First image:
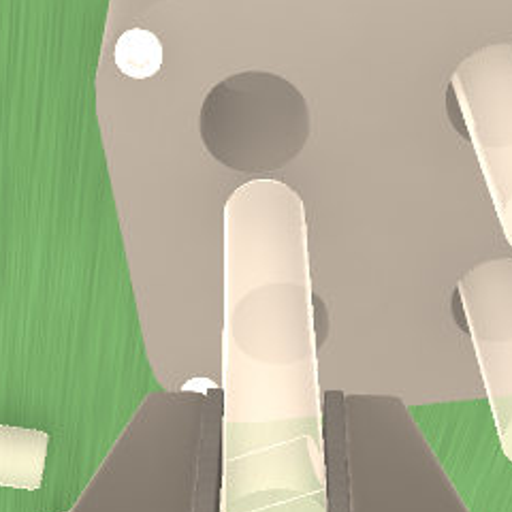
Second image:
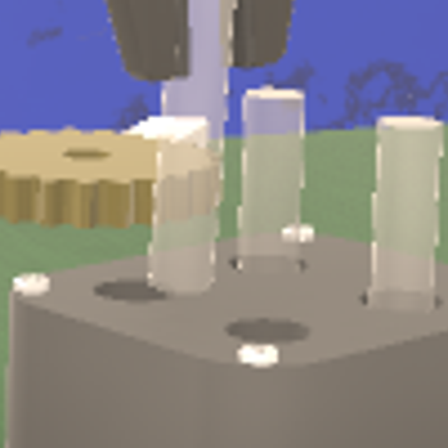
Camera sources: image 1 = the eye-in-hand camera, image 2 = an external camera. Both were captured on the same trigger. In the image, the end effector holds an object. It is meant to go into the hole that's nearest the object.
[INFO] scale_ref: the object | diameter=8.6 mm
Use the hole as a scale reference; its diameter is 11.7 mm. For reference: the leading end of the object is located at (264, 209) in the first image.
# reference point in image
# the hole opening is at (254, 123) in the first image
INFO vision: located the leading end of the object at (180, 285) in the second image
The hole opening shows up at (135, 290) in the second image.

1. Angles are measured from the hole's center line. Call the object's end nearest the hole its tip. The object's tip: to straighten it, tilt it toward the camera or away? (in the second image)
Toward, by 4°.

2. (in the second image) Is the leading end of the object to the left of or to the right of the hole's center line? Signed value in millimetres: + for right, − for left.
6.1

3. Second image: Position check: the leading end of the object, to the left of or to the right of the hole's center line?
right

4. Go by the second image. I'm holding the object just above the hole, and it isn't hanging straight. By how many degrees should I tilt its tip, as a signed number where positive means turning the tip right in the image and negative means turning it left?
2°

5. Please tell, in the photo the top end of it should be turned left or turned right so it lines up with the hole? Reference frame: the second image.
left

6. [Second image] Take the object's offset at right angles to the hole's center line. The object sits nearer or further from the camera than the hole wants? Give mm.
Nearer, 6.6 mm.

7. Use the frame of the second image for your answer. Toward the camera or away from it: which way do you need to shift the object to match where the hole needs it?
Away
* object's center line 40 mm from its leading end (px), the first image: (274, 478)
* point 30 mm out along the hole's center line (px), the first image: (263, 278)
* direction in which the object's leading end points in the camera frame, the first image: [-0.04, -0.66, 0.75]
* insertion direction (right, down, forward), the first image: [-0.05, -0.60, 0.80]
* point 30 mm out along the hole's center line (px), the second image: (142, 75)
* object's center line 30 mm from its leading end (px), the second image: (196, 68)
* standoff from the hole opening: 2.6 mm
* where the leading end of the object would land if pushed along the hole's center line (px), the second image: (179, 304)
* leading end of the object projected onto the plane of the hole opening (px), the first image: (263, 197)

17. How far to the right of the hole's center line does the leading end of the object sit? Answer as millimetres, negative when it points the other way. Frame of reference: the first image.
0.5

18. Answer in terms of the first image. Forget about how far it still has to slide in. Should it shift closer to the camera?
Yes

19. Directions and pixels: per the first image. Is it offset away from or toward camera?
Away
